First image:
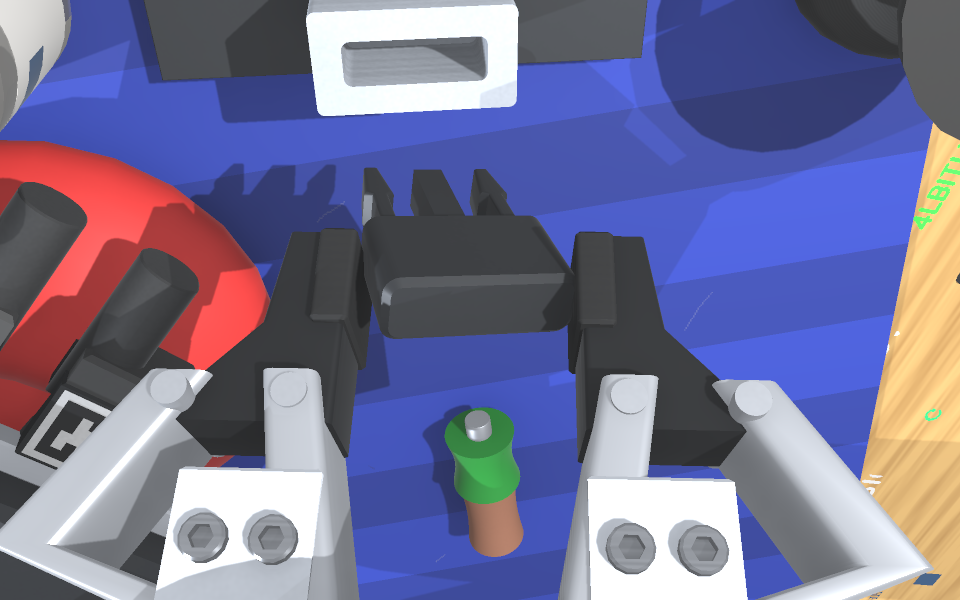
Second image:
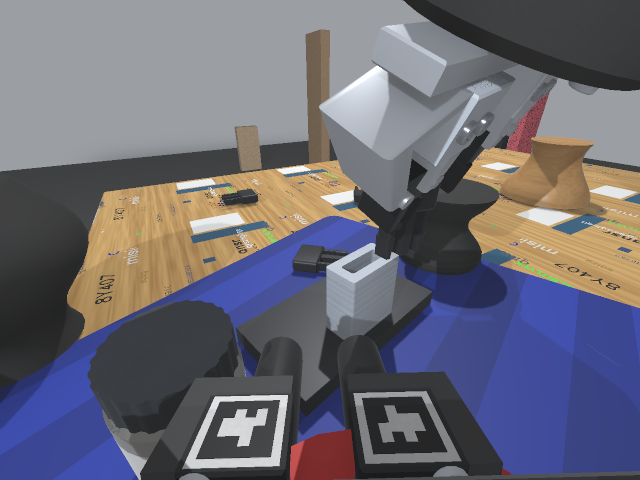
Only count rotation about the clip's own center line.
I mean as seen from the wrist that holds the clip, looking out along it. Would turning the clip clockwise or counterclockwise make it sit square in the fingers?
Counterclockwise
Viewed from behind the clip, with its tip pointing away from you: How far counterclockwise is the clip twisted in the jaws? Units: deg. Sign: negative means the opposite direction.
-8
